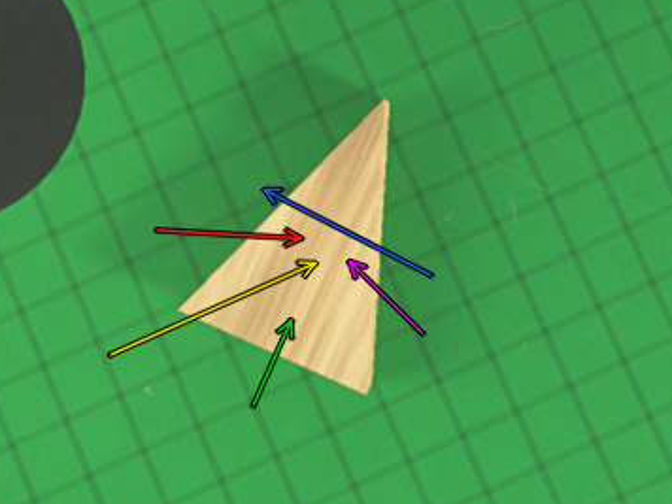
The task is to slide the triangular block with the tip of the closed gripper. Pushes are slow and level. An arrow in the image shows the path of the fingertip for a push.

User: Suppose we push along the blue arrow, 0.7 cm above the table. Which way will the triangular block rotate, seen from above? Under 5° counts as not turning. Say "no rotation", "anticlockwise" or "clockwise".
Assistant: anticlockwise
